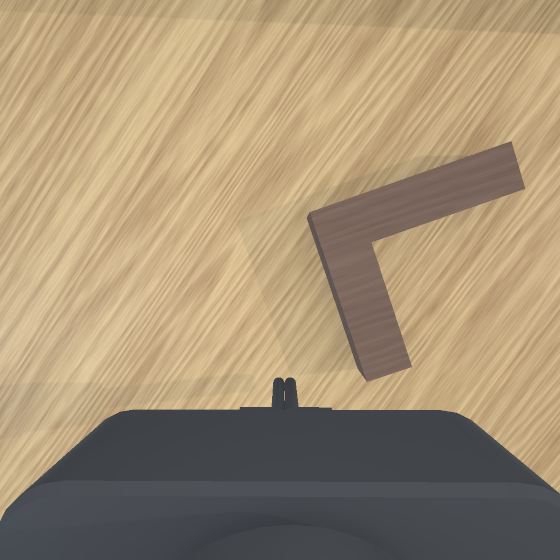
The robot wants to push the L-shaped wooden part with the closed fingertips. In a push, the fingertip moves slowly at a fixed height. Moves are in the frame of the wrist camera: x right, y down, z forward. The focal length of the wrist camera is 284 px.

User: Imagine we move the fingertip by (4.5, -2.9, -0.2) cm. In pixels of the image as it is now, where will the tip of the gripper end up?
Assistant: (371, 329)

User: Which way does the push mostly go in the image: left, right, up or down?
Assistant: right

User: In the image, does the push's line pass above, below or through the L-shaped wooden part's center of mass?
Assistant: Below it

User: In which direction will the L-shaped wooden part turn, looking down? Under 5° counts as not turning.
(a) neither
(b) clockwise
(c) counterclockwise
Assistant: c

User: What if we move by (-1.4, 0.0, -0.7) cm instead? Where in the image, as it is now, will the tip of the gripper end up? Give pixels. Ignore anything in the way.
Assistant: (256, 391)
